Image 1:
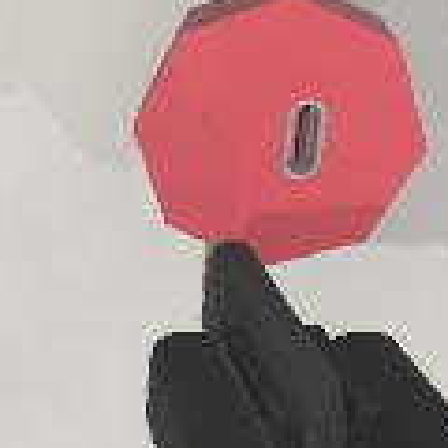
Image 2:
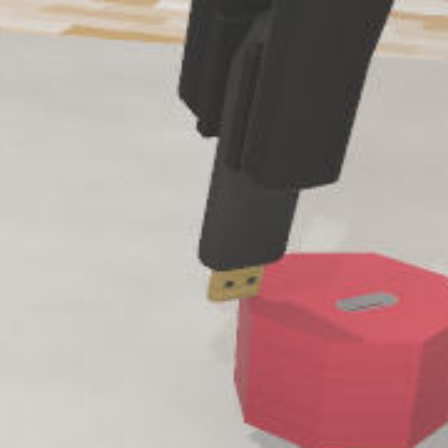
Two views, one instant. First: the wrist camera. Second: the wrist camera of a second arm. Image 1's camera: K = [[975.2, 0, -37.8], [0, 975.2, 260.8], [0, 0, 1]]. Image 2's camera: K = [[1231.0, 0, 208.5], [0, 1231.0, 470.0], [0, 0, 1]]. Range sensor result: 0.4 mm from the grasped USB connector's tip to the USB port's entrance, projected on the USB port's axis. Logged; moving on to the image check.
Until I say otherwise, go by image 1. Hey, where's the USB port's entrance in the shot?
(304, 139)
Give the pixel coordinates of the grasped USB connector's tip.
(212, 265)
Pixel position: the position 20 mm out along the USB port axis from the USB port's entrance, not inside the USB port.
(316, 193)
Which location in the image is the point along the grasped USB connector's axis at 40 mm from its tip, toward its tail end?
(312, 439)
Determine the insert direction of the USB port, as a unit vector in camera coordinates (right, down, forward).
[0.25, -0.39, 0.89]
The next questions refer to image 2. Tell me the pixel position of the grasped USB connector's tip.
(232, 295)
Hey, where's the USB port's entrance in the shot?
(366, 302)
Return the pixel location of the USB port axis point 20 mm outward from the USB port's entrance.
(382, 169)
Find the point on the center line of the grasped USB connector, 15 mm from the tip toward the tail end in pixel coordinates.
(251, 208)
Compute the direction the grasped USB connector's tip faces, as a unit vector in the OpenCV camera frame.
[-0.16, 0.70, 0.70]
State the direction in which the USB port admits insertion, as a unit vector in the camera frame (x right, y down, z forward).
[-0.04, 0.85, 0.53]
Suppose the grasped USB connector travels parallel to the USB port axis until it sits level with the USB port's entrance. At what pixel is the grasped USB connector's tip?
(232, 298)
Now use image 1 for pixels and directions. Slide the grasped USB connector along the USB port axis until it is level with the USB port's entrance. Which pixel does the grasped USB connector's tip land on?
(212, 263)
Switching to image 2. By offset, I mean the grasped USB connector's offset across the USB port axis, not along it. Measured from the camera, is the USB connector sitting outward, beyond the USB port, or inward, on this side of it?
Inward
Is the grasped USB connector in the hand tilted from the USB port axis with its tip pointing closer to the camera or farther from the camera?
Farther
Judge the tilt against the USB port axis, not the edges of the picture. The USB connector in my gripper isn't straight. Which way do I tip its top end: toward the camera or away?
Away from the camera.
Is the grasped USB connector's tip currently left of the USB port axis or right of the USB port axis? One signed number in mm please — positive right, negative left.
-19.7
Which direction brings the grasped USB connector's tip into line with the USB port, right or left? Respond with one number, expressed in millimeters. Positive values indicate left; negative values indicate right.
-19.7
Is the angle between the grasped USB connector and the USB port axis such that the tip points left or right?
Left
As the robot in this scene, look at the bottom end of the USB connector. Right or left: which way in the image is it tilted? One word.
left
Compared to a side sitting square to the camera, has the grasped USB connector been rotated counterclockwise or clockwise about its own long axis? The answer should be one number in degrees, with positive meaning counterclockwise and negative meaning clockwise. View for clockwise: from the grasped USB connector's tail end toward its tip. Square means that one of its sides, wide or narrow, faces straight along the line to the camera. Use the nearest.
35
